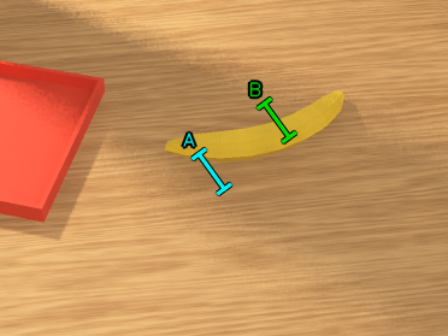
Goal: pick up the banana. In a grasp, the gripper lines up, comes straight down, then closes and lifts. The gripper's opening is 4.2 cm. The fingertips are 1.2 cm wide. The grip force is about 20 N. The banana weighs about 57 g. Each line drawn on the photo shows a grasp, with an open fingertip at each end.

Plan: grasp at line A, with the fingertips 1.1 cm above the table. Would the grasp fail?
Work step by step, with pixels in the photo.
Open fingertips: (199, 154) and (224, 189)
Way in: a finger hits the banana at (206, 142).
Answer: Yes
